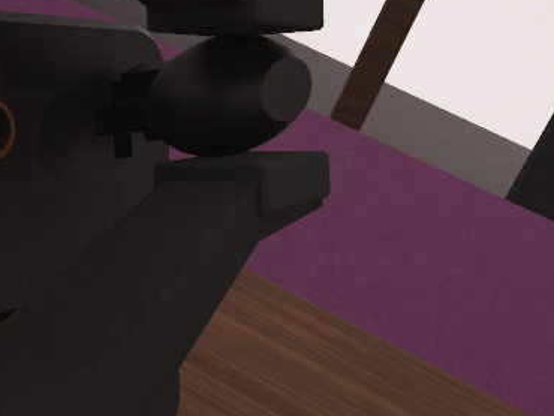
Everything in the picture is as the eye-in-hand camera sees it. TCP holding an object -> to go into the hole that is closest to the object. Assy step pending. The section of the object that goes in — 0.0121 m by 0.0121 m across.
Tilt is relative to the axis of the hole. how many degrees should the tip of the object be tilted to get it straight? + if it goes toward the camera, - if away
+12°

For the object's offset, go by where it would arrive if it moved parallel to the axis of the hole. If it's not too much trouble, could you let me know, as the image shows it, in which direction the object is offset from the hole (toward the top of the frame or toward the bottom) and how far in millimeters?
Toward the top of the frame, 2.6 mm

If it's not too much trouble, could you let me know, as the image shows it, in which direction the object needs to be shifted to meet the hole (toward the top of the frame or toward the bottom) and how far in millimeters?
Toward the bottom of the frame, 2.6 mm

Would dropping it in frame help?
Yes

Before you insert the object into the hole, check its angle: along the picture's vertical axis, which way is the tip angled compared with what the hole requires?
Down

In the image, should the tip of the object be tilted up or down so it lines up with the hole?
up

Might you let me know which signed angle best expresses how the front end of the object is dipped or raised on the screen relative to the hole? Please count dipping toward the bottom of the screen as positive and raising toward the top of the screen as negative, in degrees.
+2°

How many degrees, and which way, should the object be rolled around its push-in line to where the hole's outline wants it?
22° clockwise.

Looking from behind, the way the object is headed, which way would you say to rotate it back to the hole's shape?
Clockwise.

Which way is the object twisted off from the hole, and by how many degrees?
Counterclockwise, 22°

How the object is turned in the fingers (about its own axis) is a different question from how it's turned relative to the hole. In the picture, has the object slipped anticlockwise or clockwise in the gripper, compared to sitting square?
anticlockwise

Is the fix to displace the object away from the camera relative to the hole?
No

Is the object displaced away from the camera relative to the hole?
Yes

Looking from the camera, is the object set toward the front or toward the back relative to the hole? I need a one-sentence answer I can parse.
It is set toward the back.
